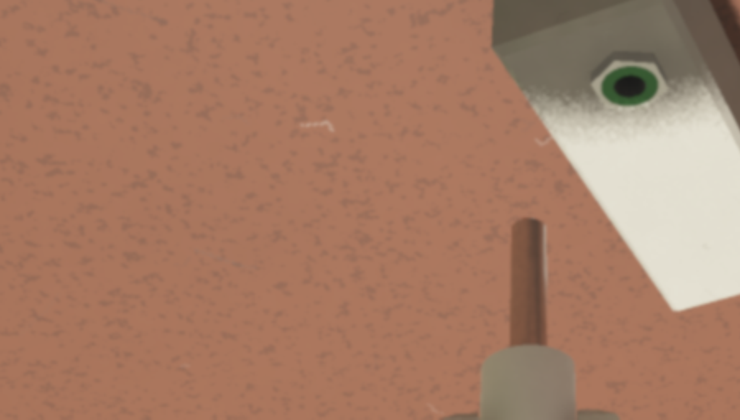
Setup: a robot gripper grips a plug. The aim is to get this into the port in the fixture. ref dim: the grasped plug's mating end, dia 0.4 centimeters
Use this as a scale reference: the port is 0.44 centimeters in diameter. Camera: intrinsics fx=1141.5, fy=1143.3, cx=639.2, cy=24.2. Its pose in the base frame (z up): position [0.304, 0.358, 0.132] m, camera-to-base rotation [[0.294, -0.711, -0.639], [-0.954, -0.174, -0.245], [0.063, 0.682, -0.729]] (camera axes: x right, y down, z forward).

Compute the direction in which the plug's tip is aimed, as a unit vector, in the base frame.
[0.04, 0.02, -1.00]

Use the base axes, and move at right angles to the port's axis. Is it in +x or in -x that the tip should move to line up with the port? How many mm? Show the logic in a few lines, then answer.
Move right ≈ 13.2 mm, along [0.28, -0.96, 0.00]
Move away from the camera ≈ 4.6 mm, along [-0.96, -0.28, 0.00]
x: 13.2 × 0.28 + 4.6 × -0.96 = -0.7 mm
=> 0.7 mm -x

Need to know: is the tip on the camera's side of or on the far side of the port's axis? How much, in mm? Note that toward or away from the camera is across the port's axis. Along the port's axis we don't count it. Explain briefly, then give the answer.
Tip at (528, 224), port at (629, 86)
Gap along the axis ≈ 25.8 mm
Pushed straight in, it lands at (530, 65)
Its miss has a component of 24.3 px towards the camera
Scale that way ≈ 5.25 px/mm
Offset = 24.3 / 5.25 = 4.6 mm
=> 4.6 mm to the camera's side

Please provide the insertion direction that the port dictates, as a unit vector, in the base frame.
[0.00, 0.00, -1.00]

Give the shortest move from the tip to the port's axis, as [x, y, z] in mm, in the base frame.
[-0.7, -14.0, 0.0]

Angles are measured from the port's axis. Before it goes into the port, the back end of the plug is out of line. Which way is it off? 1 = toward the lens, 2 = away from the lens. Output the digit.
2

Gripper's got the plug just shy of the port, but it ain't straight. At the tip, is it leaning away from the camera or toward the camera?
Toward
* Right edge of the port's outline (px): (646, 85)
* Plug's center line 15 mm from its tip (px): (528, 342)
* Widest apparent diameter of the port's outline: 33 px
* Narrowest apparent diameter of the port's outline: 23 px
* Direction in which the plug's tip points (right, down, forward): [-0.07, -0.71, 0.70]
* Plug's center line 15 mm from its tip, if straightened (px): (527, 338)
